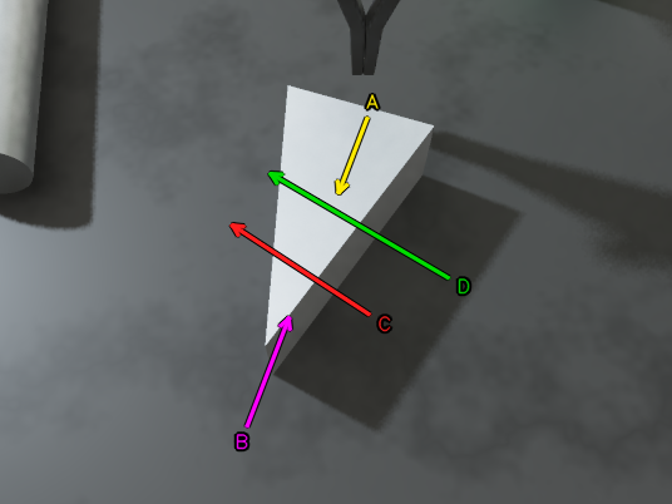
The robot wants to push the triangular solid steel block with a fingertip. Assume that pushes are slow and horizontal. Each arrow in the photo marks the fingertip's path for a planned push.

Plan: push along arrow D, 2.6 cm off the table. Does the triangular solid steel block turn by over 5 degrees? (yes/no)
yes
